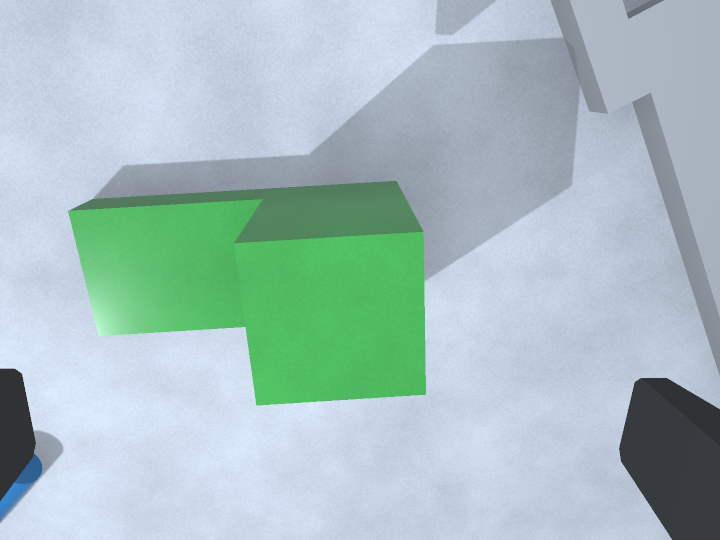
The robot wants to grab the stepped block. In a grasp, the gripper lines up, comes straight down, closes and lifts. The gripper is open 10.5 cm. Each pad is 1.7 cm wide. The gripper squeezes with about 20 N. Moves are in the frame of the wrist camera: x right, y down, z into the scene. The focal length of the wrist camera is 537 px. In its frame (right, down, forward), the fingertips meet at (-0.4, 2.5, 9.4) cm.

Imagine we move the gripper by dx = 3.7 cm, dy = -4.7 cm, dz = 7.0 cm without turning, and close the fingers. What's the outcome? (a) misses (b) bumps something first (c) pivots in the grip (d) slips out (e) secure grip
b

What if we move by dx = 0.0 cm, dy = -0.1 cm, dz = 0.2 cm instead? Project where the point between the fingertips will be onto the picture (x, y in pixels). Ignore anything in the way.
(335, 402)

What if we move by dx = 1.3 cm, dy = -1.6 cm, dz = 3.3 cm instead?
(398, 309)
